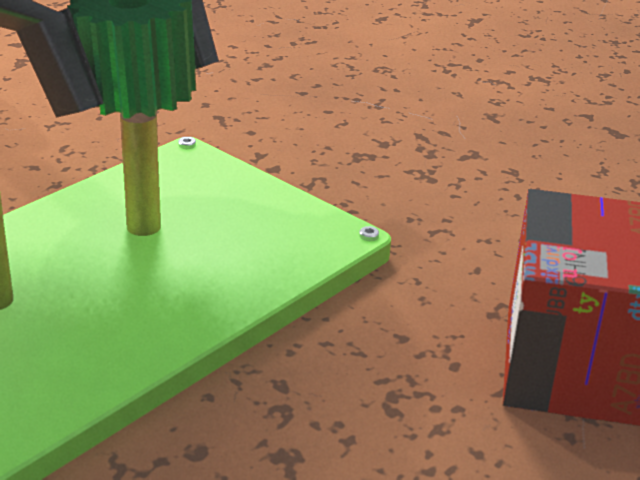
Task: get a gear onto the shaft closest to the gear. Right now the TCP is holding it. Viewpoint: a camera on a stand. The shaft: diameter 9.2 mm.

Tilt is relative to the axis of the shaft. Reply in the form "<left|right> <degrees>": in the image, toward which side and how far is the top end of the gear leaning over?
left 2
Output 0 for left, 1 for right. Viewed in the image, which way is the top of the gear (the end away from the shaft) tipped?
0
